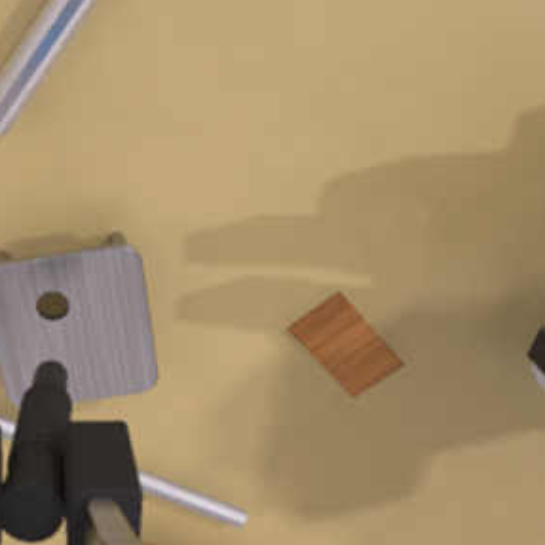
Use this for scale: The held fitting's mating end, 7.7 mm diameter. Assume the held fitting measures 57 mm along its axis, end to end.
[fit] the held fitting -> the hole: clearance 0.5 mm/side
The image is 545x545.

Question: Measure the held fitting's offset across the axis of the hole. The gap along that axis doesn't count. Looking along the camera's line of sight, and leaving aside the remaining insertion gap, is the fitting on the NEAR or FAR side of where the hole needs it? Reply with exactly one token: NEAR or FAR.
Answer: FAR
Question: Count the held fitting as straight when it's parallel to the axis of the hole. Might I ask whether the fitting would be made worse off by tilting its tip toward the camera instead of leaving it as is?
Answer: No
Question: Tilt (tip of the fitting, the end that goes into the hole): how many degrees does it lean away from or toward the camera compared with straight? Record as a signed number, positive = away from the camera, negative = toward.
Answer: 12°
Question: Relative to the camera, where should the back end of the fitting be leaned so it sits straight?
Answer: Away from the camera
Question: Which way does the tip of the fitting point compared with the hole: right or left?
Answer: Right
